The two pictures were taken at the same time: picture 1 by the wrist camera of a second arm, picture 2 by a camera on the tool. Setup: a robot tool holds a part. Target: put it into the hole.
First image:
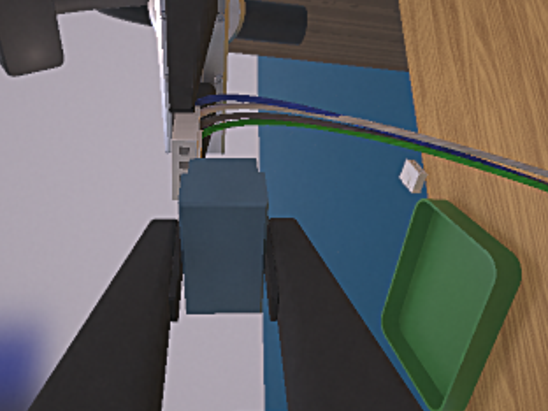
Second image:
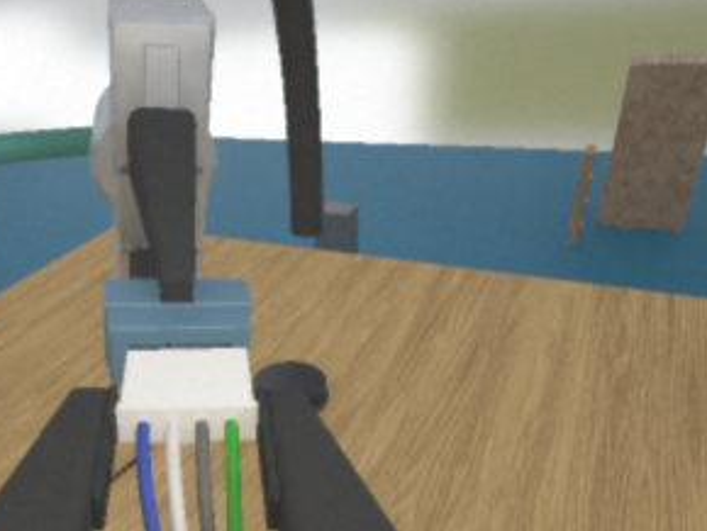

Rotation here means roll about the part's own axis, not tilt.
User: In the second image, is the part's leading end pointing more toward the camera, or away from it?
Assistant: Away
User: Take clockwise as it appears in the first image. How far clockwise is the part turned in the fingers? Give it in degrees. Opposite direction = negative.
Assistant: 2
